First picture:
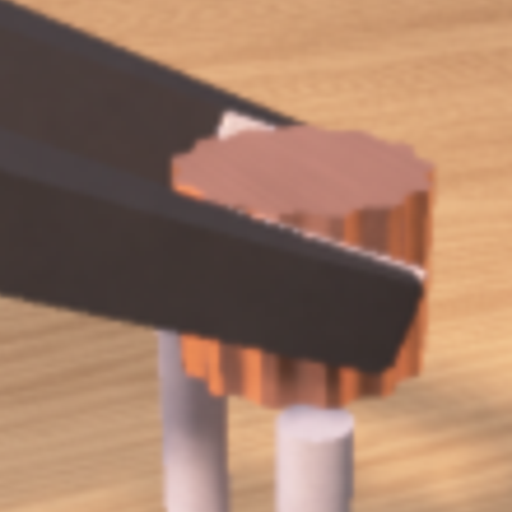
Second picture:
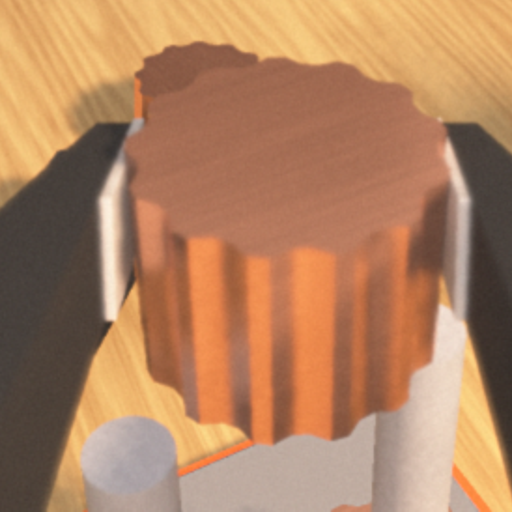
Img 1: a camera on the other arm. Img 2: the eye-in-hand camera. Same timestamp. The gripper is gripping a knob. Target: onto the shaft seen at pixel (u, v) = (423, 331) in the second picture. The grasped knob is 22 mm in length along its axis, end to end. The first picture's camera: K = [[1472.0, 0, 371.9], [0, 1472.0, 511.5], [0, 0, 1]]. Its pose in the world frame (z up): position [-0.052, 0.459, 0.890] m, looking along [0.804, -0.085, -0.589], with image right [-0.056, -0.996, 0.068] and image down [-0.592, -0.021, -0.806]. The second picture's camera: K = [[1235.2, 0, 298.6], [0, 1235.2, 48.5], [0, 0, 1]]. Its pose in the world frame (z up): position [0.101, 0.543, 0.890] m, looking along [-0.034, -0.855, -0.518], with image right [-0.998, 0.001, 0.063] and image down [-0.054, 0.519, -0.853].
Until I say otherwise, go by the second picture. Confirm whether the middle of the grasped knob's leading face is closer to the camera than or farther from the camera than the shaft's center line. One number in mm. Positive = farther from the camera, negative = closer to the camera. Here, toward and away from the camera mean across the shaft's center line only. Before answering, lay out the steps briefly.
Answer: The second picture: leading end at (288, 325), shaft at (423, 331)
The first picture: leading end at (303, 351), shaft at (315, 421)
Let g be the gap along the axis, d the offset away from the second picture's camera, and s the offset to the right in the second picture
s ≈ -13.2 mm
In the second picture it looks -0.8 mm out along the axis: 0.7 g + 0.71 d + 0.05 s = -0.8
In the first picture it looks -1.5 mm across the axis (right is positive): 1.0 d - 0.03 s = -1.5
Solving: g = 1.7 mm, d = -1.9 mm
So: -1.9

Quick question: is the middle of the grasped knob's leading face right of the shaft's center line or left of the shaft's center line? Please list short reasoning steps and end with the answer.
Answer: Leading end at (288, 325), shaft at (423, 331)
Gap along the axis ≈ 1.9 mm
Pushed straight on, it lands at (288, 339)
Its miss has a component of 133.8 px left
Scale that way ≈ 10.12 px/mm
Offset = 133.8 / 10.12 = 13.2 mm
So: Left

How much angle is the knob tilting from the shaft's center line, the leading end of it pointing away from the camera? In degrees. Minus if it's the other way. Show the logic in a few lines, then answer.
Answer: If it were straight, the knob would be seen about 44° from end-on
It's seen about 44° from end-on
Its rear end leans 44 - 44 = 0°
So: 0

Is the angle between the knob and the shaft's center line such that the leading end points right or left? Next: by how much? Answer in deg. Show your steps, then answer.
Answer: Leading end at (288, 325)
20 mm back along its center line: (287, 165)
If it were straight, that would be at (287, 165)
The difference has a component of 0.0 px left
At about 11.23 px/mm, that's 0.0 / 11.23 = 0.0 mm
Its rear end leans asin(0.0 / 20) = 0° that way
So: 0°
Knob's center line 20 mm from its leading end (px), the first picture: (303, 185)
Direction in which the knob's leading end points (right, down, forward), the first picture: [-0.03, 0.84, 0.54]
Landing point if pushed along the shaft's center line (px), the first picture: (303, 366)

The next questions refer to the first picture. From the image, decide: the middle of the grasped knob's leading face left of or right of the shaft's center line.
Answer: Left

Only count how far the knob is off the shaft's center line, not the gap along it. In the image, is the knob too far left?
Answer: Yes
